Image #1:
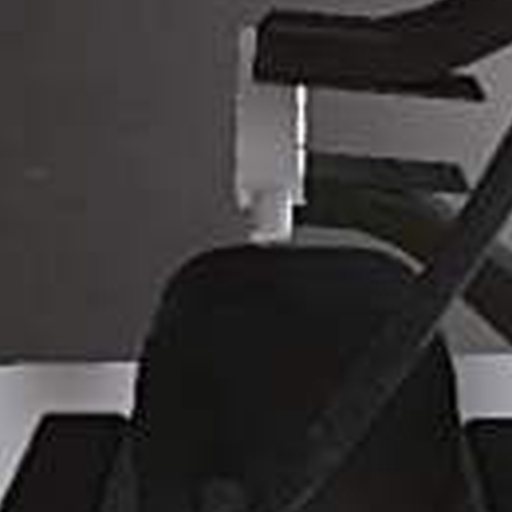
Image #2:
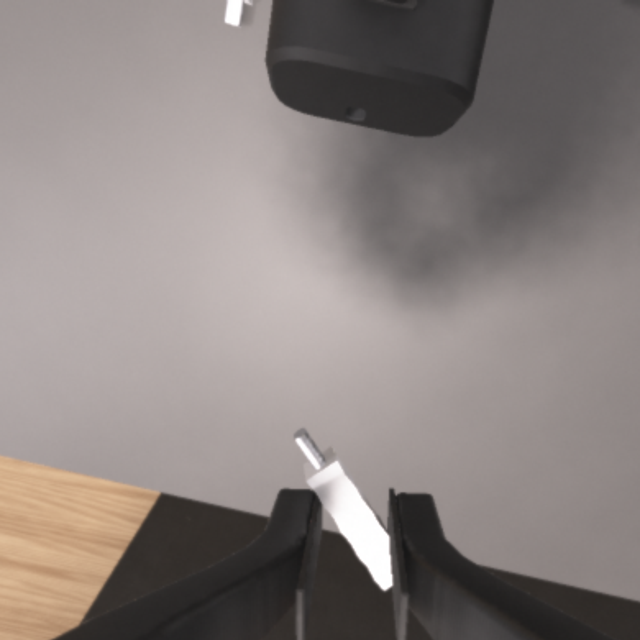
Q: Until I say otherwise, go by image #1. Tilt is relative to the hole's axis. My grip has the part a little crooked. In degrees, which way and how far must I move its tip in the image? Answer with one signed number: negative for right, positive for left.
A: 4.6°
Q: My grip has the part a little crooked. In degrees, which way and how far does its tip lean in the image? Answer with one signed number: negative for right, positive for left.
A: -4.6°
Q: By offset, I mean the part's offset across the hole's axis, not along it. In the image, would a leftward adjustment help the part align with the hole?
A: Yes
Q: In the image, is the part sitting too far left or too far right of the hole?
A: Right
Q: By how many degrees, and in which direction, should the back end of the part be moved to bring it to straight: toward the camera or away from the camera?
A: 41.7°, away from the camera
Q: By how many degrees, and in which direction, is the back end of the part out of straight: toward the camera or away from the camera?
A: 41.7°, toward the camera
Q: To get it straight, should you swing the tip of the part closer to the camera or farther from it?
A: closer
